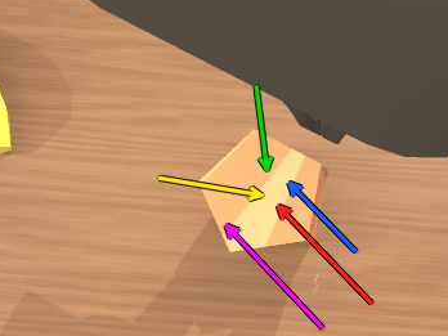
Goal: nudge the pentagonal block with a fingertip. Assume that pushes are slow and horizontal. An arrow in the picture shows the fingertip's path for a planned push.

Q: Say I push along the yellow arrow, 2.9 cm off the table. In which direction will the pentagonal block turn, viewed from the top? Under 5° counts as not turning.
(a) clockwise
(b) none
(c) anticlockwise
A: b
